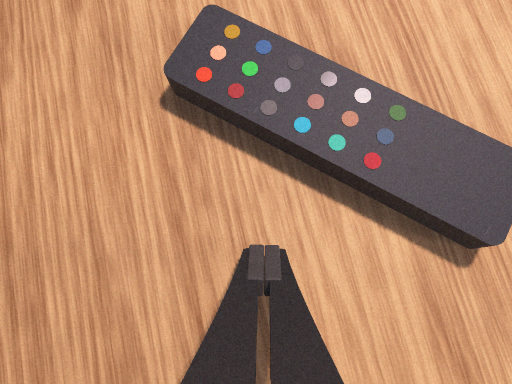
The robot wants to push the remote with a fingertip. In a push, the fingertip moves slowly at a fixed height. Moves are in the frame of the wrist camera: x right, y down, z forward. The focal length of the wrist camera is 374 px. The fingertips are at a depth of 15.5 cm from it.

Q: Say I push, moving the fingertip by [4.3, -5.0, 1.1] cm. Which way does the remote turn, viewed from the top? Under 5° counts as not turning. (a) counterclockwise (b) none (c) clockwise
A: a
